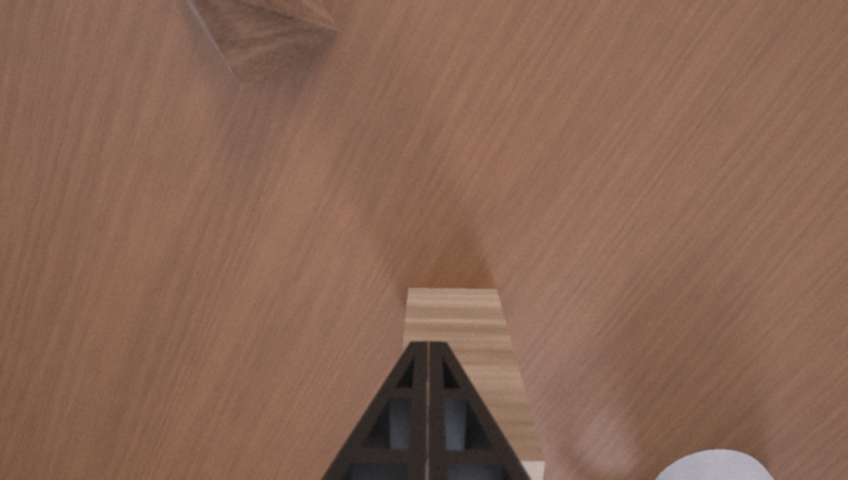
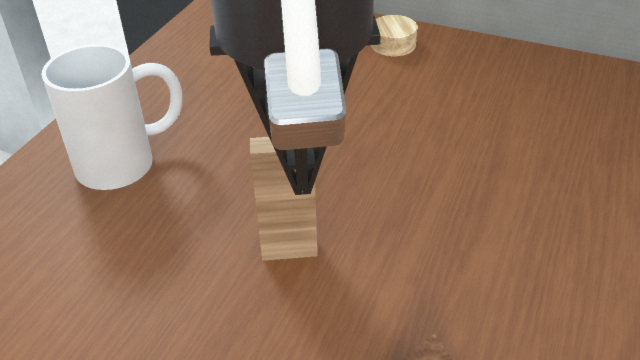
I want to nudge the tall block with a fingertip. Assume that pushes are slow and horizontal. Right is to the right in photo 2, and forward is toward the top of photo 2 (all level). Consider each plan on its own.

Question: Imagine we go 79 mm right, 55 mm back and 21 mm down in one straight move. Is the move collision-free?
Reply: Yes

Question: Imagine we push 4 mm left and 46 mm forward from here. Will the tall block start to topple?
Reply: Yes

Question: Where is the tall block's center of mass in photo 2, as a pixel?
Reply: (285, 200)
